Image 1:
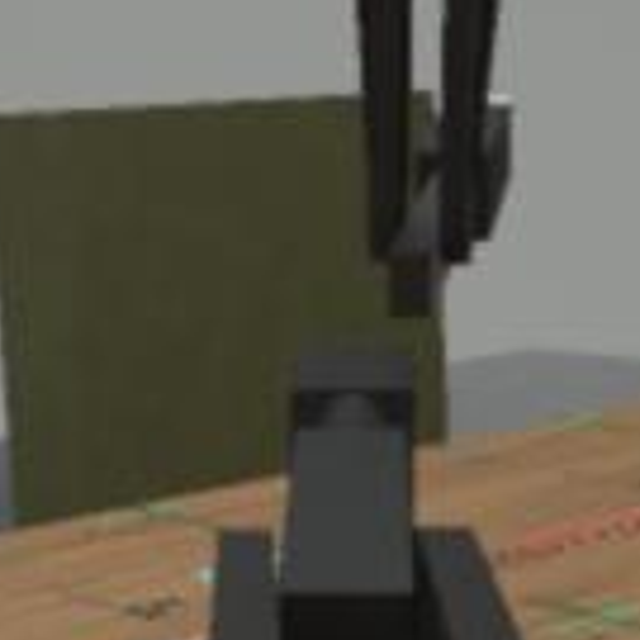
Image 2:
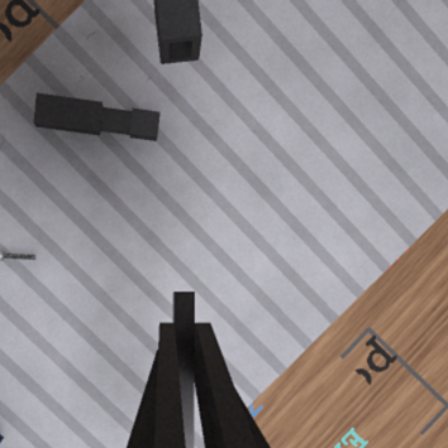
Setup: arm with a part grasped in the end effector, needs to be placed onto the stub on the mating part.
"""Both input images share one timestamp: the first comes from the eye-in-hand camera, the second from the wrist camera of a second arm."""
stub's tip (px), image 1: [410, 285]
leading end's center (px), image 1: [354, 416]
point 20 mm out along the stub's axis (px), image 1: [392, 324]
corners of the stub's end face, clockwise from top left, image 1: [388, 253], [432, 253], [432, 318], [389, 317]
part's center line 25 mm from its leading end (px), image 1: [351, 504]
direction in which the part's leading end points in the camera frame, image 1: [0.04, -0.28, 0.96]
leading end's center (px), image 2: [180, 50]
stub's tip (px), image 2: [183, 292]
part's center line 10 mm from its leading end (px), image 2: [176, 12]
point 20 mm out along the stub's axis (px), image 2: [183, 214]
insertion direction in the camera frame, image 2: [0.00, 1.00, -0.03]
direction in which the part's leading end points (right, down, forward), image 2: [0.11, 0.99, -0.02]
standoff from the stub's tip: 62 mm
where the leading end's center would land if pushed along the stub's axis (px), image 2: [179, 291]
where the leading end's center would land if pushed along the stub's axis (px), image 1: [419, 274]
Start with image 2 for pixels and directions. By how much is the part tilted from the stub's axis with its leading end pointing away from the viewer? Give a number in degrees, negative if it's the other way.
0
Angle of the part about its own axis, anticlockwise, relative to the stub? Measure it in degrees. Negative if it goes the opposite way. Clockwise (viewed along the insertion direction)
-1
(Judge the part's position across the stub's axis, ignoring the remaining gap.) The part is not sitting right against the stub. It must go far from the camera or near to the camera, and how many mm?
Far from the camera, by 1 mm.
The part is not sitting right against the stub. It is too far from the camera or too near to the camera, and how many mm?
Too near to the camera, by 1 mm.
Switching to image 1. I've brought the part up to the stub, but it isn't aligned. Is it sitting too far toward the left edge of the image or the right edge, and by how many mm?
The right edge, 1 mm
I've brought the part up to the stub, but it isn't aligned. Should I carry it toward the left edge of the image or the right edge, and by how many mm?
The left edge, 1 mm
